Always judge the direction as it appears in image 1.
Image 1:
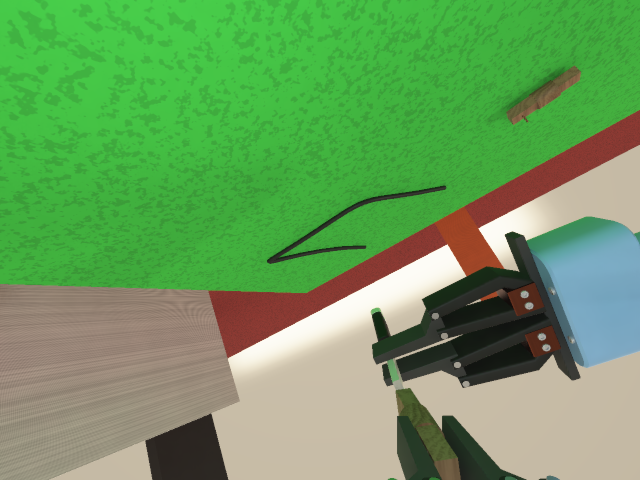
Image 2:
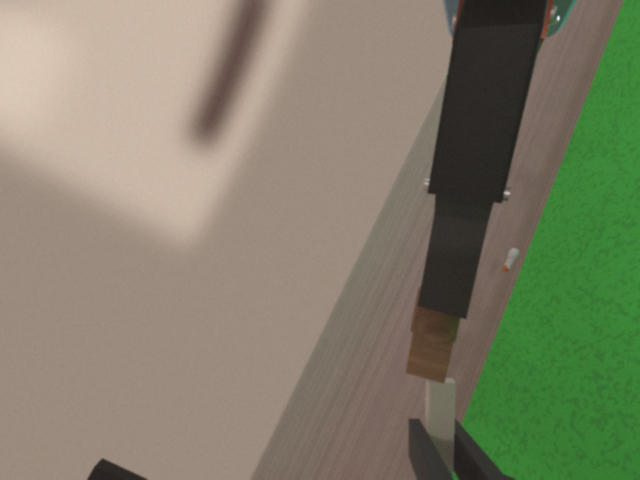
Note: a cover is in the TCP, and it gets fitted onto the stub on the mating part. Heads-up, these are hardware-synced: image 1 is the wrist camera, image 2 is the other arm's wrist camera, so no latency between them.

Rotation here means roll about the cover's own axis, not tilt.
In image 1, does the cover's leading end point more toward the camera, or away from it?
Away
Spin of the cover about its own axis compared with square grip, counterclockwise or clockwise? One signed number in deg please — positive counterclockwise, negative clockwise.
+7.8
